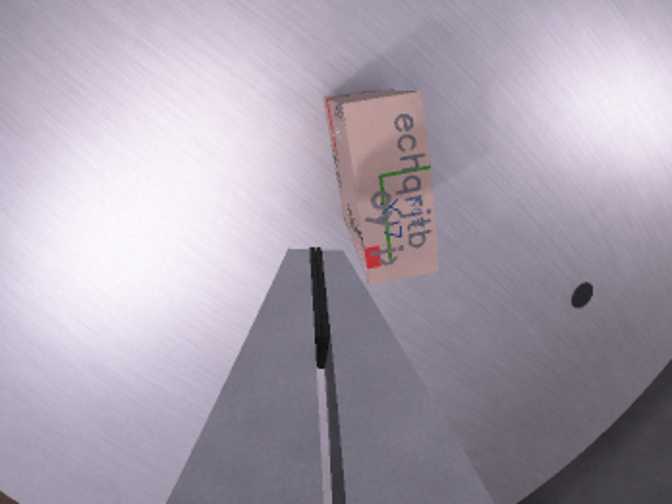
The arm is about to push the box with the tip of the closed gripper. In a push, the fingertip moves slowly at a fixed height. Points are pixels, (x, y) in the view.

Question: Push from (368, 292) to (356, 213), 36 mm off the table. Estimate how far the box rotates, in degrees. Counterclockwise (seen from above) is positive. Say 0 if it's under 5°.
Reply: -13
